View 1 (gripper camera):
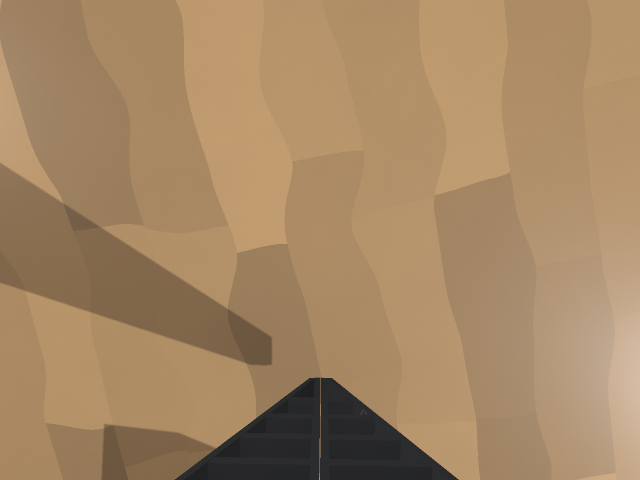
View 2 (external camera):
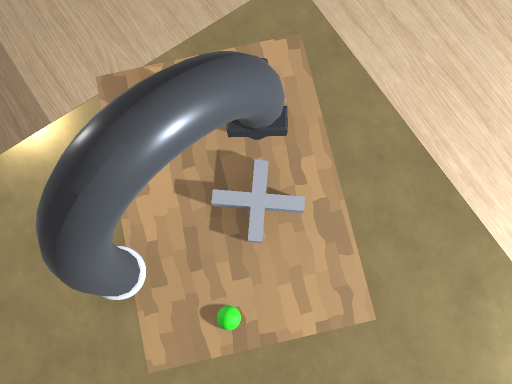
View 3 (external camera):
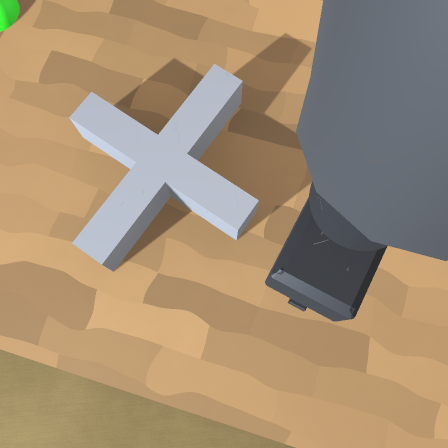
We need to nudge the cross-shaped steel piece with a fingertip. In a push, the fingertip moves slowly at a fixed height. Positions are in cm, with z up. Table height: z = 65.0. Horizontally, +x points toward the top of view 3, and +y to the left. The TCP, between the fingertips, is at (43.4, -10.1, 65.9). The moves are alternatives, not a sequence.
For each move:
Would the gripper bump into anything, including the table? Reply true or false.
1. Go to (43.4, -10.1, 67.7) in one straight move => false
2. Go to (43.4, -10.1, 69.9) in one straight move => false
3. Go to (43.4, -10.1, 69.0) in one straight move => false
